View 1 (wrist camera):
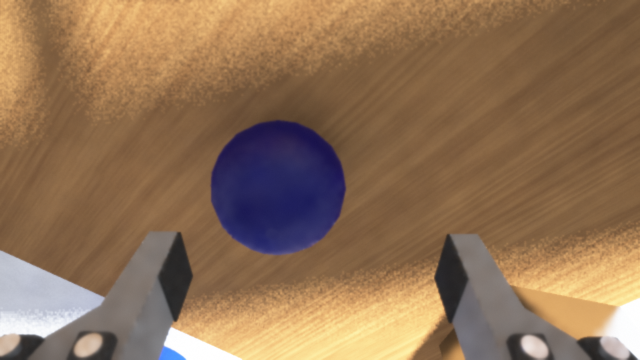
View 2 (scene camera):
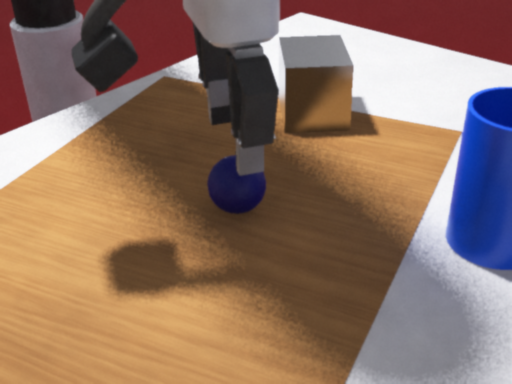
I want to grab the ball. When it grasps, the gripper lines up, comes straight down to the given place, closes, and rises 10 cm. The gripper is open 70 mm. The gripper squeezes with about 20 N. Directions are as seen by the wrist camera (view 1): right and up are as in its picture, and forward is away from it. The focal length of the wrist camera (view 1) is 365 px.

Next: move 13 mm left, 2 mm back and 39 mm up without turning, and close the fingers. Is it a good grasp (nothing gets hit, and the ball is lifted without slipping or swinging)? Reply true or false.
false

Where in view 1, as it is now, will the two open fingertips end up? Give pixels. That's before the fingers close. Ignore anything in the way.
(137, 112) and (396, 115)

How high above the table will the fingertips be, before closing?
29 mm

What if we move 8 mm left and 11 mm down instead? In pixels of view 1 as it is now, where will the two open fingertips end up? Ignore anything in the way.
(159, 295) and (412, 296)

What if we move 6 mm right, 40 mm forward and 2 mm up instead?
(240, 229) and (421, 231)

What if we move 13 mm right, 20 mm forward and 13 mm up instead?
(248, 204) and (457, 206)

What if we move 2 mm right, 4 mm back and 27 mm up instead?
(188, 154) and (451, 157)

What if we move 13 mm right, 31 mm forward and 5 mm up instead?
(253, 222) and (446, 224)

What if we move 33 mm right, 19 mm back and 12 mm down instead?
(302, 326) and (609, 327)

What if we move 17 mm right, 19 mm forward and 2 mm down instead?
(260, 247) and (472, 249)

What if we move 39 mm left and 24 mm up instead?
(46, 166) and (300, 169)
